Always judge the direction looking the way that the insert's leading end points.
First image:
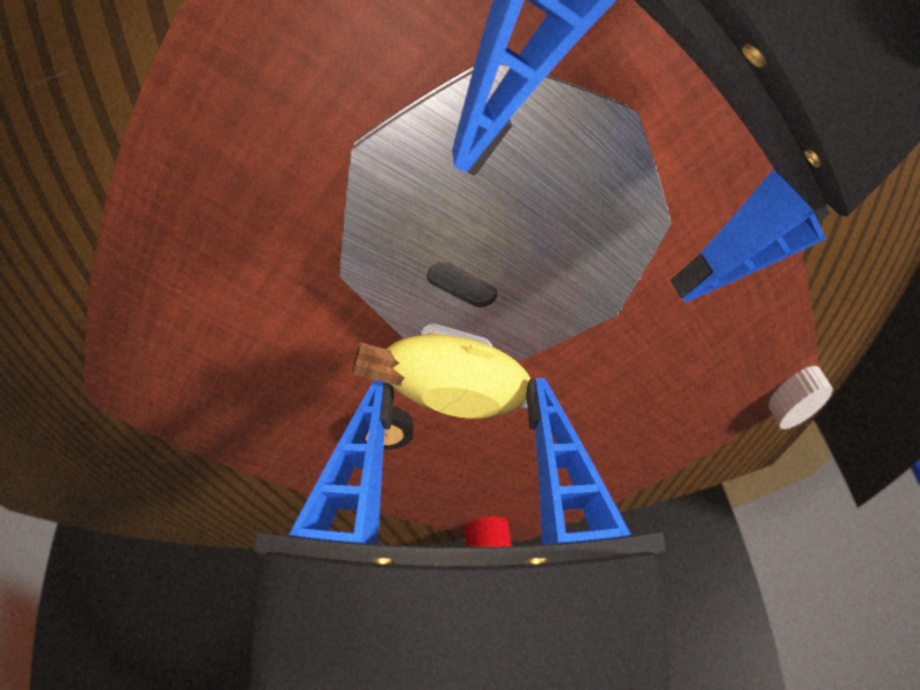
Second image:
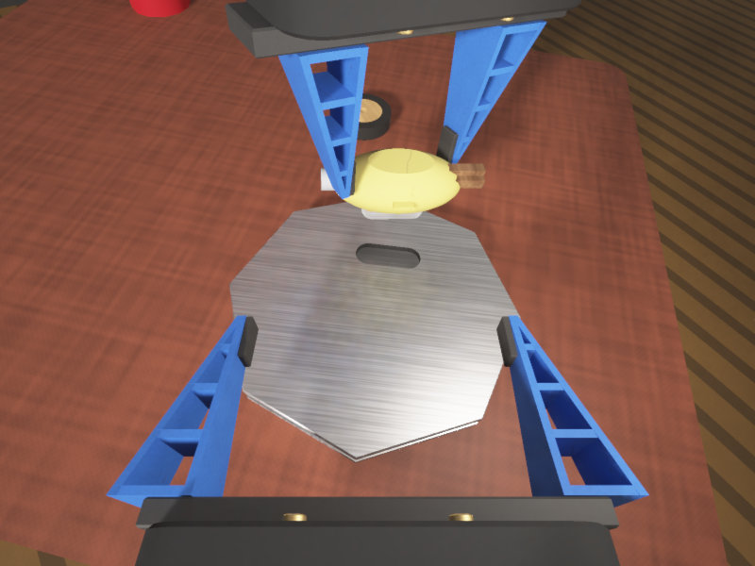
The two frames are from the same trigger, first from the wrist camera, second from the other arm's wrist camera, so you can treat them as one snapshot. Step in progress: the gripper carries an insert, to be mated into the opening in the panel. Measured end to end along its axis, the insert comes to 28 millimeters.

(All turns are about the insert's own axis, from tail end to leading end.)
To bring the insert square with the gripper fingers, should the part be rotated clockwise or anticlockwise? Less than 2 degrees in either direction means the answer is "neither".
Anticlockwise

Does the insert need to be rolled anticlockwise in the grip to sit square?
Yes
